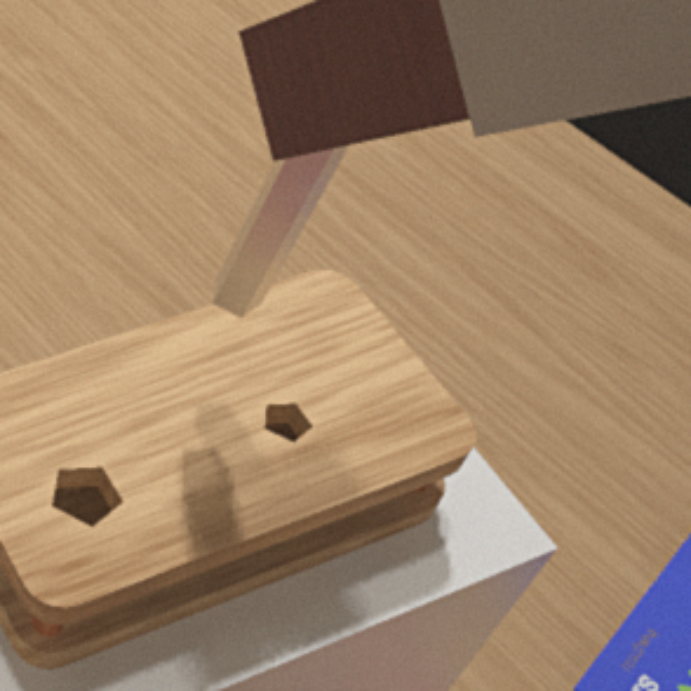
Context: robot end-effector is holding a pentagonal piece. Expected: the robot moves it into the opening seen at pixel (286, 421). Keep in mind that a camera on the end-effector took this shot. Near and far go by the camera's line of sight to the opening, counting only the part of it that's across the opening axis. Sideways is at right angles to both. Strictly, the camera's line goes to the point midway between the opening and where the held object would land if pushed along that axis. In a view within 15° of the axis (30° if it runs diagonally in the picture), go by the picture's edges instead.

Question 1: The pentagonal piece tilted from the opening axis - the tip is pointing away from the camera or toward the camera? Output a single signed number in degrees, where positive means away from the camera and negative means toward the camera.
1
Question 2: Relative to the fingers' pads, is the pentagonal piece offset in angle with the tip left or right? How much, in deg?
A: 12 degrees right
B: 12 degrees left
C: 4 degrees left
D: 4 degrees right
C
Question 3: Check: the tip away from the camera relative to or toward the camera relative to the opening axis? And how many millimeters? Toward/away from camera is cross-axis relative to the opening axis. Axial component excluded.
Away, 0.5 mm
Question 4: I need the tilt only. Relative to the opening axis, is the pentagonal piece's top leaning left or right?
Right
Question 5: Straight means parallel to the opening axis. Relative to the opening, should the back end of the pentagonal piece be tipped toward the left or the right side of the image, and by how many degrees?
Toward the left side, 7 degrees
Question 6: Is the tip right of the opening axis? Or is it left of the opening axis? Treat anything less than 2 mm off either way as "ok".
Left
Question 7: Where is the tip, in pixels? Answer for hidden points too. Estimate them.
(235, 297)
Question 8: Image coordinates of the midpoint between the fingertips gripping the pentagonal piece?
(345, 71)
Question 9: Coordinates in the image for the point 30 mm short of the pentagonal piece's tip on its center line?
(305, 163)
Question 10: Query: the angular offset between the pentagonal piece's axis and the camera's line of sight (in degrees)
42 degrees
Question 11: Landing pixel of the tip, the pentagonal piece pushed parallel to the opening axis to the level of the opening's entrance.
(205, 389)
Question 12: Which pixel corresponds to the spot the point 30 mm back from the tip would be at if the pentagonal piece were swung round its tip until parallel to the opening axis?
(281, 153)
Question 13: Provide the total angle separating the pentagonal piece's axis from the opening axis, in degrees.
7 degrees
